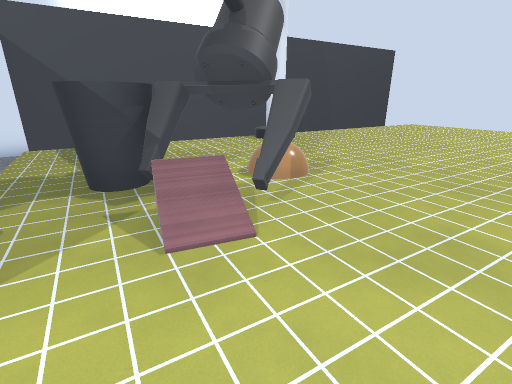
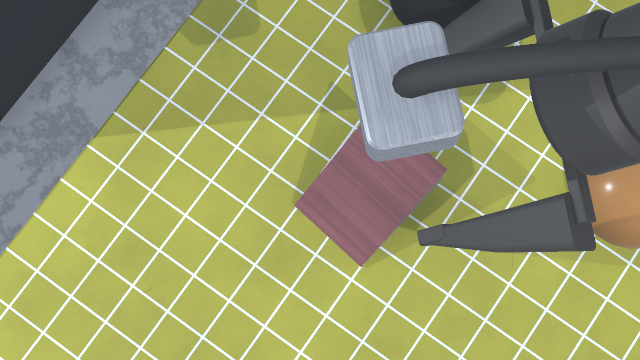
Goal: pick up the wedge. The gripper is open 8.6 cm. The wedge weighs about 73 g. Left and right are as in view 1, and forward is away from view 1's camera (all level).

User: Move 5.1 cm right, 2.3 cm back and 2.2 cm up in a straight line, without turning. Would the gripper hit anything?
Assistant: Yes.
